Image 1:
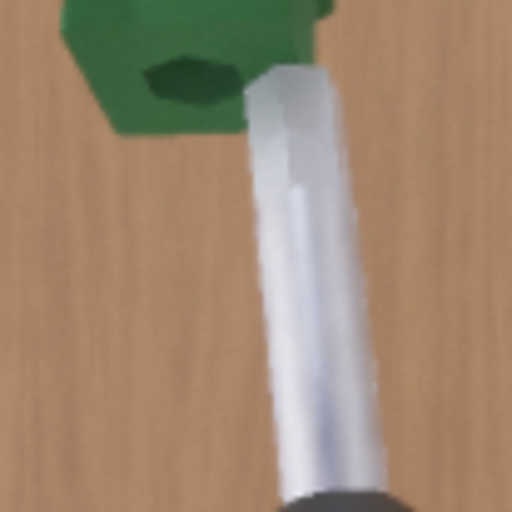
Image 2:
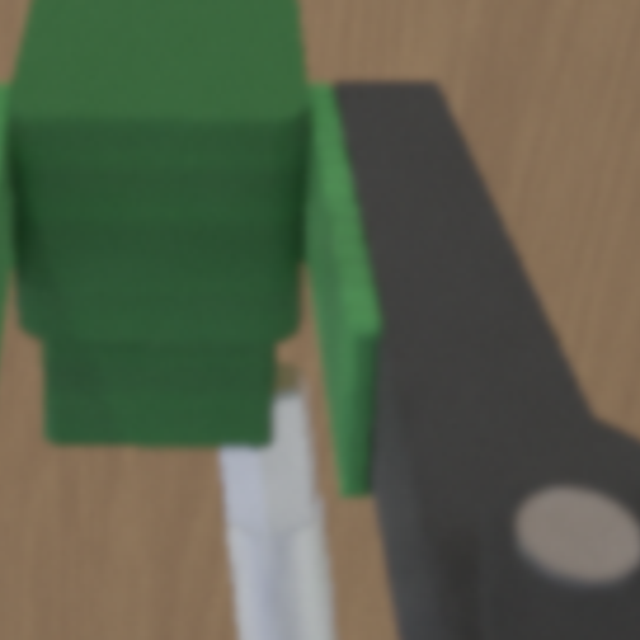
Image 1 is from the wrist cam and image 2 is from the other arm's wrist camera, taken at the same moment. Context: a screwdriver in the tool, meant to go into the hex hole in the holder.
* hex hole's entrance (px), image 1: (195, 82)
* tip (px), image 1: (292, 88)
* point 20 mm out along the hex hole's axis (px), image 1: (192, 361)
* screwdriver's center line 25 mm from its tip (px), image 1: (327, 417)
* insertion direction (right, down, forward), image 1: [-0.01, -0.99, 0.13]
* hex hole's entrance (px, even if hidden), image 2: (161, 367)
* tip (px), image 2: (260, 378)
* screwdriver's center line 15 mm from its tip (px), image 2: (280, 569)
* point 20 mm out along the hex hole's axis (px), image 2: (161, 591)
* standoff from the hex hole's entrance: 1 mm
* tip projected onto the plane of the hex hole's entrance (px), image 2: (260, 369)
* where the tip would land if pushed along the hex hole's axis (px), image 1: (292, 78)
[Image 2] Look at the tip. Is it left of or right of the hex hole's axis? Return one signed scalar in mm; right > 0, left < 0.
7
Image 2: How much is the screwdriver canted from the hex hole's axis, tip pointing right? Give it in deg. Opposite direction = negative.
-6.8
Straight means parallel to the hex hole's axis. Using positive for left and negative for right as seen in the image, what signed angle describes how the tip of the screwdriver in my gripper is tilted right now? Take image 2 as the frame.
6.8°
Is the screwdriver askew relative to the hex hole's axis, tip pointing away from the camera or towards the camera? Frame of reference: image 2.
away
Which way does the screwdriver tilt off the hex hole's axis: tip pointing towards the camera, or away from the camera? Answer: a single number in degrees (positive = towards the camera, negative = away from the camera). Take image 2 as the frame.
-8.8
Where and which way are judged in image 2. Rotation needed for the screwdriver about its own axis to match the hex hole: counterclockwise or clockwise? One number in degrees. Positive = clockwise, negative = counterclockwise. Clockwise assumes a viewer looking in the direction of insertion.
8.7
